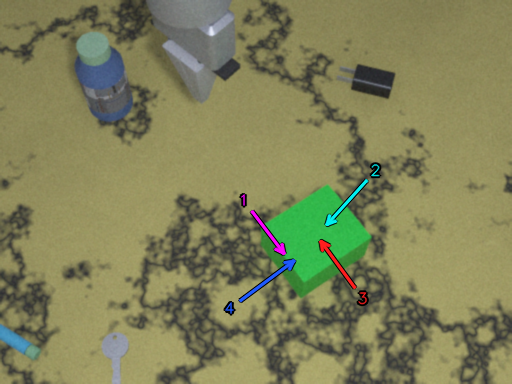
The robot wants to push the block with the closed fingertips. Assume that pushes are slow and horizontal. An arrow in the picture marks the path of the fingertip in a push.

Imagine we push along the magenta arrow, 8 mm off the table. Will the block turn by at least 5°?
Yes

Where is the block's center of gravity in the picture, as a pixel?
(314, 241)
